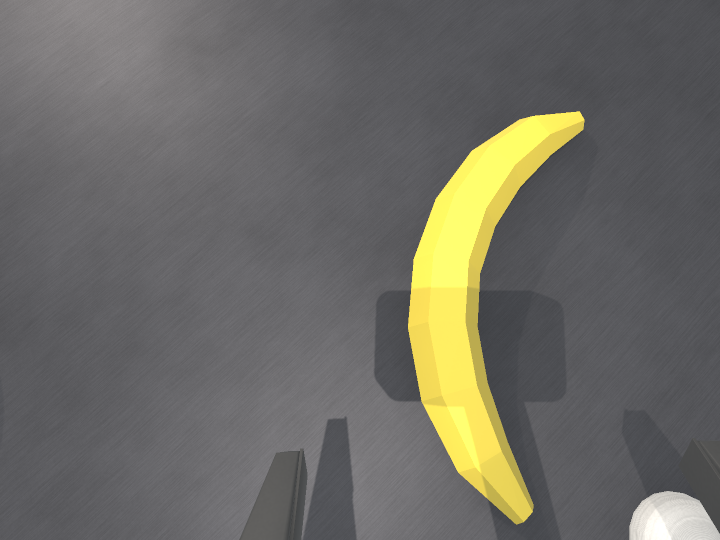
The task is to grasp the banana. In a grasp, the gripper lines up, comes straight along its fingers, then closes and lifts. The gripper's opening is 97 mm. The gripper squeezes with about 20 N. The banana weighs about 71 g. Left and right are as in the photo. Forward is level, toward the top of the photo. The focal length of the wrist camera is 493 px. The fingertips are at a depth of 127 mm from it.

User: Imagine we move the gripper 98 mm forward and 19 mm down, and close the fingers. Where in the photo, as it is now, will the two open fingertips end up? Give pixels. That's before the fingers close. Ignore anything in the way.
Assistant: (320, 161) and (598, 150)

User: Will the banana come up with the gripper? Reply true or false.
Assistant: false

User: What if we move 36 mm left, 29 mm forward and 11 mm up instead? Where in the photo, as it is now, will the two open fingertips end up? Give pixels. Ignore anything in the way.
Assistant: (165, 346) and (546, 334)

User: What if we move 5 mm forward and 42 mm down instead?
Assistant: (321, 434) and (606, 427)

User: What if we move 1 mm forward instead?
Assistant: (305, 459) and (683, 449)

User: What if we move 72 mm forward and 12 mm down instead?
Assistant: (317, 219) and (620, 208)
